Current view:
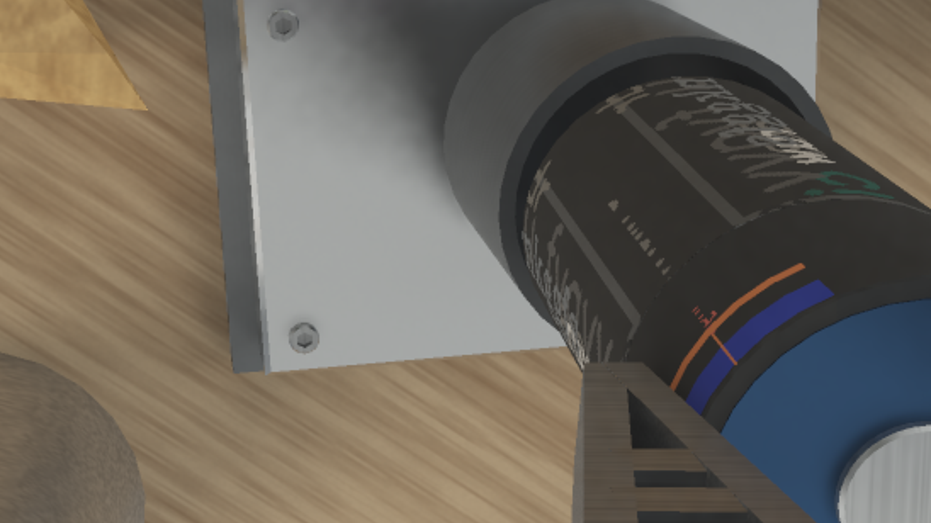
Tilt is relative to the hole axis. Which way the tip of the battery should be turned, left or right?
It should be turned to the left.
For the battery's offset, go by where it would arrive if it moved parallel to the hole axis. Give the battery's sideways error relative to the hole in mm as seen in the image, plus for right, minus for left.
-1 mm
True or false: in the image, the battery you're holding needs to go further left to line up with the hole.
False
